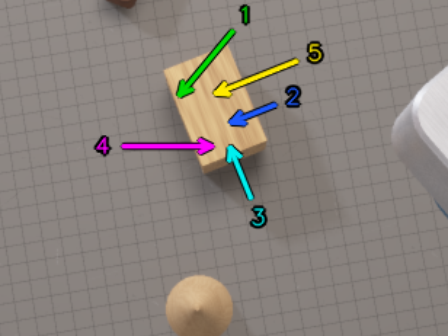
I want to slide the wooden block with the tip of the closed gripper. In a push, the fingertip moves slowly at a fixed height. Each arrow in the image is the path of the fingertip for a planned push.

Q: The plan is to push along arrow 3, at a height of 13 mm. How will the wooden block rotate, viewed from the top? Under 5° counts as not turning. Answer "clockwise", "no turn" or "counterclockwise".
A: no turn
